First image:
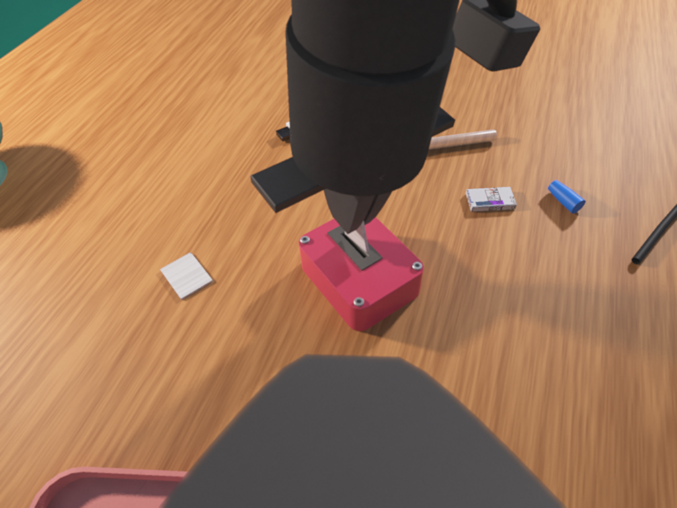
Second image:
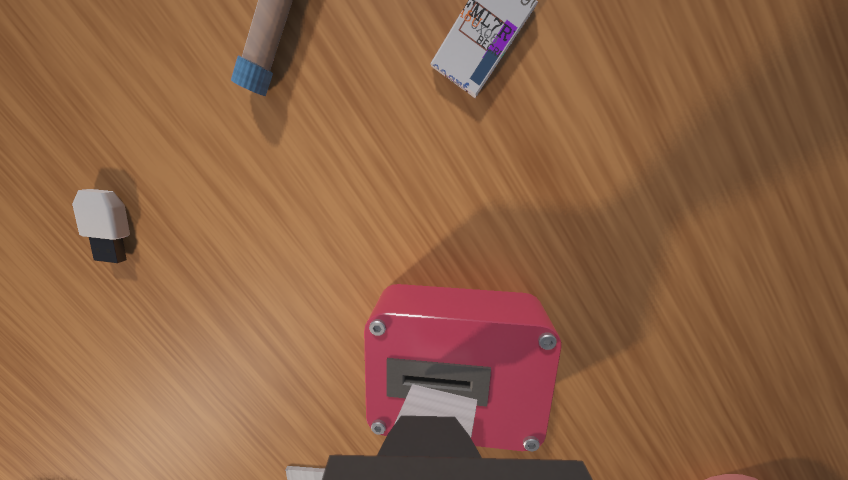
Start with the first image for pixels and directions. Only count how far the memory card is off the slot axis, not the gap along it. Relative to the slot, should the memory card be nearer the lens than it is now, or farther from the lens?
Farther

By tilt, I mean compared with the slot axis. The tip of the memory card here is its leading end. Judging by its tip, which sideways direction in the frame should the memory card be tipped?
Left

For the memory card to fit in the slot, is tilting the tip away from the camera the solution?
Yes

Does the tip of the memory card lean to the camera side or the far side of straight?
It leans to the camera side, by 7°.

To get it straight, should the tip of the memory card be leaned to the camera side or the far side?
Lean it 7° to the far side.

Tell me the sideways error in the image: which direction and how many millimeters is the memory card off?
Right, 1.6 mm

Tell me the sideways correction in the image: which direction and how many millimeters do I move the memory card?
Left, 1.6 mm

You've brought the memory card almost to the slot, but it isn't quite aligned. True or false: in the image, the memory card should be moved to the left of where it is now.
True
